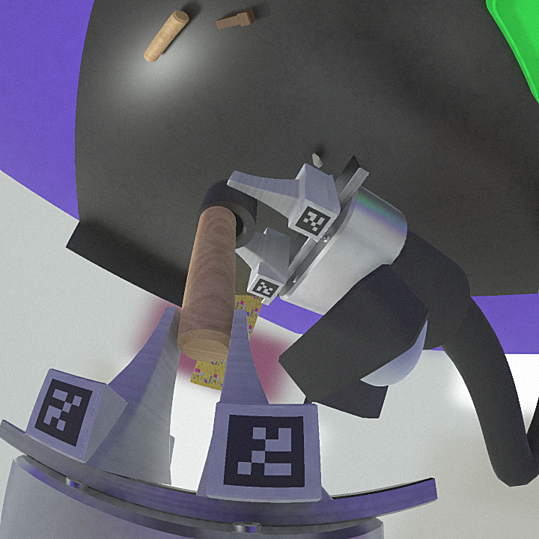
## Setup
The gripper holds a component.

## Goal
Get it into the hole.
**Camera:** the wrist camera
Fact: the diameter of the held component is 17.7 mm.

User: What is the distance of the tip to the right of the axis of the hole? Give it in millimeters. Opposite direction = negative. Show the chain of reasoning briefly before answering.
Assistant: Tip at (218, 219), hole at (225, 227)
Gap along the axis ≈ 0.9 mm
Pushed straight in, it lands at (218, 218)
Its miss has a component of 8.6 px left
Scale that way ≈ 2.01 px/mm
Offset = 8.6 / 2.01 = 4.3 mm
=> -4.3
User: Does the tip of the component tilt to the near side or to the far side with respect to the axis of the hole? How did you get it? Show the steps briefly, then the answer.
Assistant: If it were straight, the component would be seen about 37° from end-on
It's seen about 32° from end-on
Its back end leans 37 - 32 = 5° to the near side, so its tip points to the far side
=> far side
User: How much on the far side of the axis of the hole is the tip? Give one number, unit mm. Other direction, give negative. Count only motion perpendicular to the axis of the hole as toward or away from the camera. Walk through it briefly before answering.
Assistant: Tip at (218, 219), hole at (225, 227)
Gap along the axis ≈ 0.9 mm
Pushed straight in, it lands at (218, 218)
Its miss has a component of 6.6 px to the near side
Scale that way ≈ 1.6 px/mm
Offset = 6.6 / 1.6 = 4.1 mm
=> -4.1
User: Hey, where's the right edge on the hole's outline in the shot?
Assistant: (242, 231)
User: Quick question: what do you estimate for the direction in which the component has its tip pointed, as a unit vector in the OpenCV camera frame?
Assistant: [-0.09, -0.67, 0.74]
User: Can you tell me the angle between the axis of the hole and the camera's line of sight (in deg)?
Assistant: 38°
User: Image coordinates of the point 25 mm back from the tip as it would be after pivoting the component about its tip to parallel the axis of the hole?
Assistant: (209, 255)
